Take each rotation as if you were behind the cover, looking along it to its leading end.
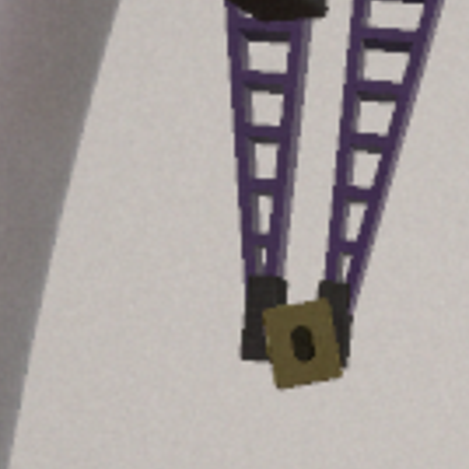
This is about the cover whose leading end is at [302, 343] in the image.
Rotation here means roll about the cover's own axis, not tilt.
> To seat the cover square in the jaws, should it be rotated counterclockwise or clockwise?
counterclockwise
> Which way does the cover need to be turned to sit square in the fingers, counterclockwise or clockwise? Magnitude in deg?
17° counterclockwise
